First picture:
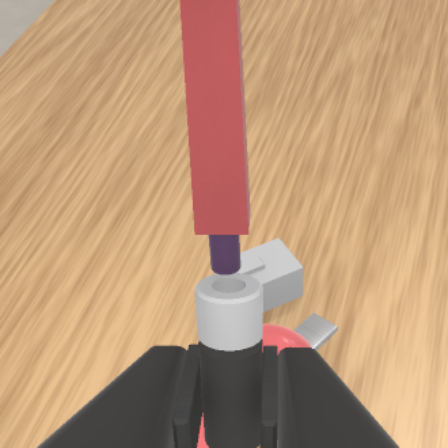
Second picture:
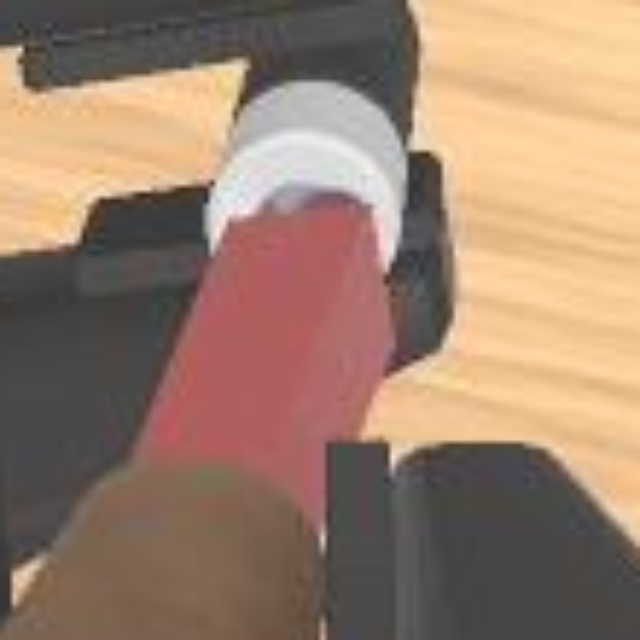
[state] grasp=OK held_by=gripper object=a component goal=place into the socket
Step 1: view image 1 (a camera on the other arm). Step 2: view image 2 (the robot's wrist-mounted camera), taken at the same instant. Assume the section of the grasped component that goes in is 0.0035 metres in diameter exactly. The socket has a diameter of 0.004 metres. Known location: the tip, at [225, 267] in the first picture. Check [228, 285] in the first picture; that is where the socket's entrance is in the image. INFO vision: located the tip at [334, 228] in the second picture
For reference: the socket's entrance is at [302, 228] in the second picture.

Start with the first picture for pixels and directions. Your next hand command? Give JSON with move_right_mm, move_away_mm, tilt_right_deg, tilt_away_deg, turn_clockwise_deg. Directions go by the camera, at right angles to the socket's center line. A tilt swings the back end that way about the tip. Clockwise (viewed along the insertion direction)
{"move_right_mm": 0.3, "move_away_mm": -1.5, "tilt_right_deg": 1, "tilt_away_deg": 5, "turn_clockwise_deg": 0}
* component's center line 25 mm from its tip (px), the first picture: [211, 23]
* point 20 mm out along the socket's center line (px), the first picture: [222, 98]
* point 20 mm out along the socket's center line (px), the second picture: [259, 444]
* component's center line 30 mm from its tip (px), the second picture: [190, 588]
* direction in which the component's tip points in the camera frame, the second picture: [0.17, -0.52, 0.84]
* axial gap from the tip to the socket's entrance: 1.5 mm
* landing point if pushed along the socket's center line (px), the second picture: [336, 214]
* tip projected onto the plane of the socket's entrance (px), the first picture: [226, 279]

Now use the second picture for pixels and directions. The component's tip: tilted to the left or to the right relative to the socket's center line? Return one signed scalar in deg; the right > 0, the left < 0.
+5
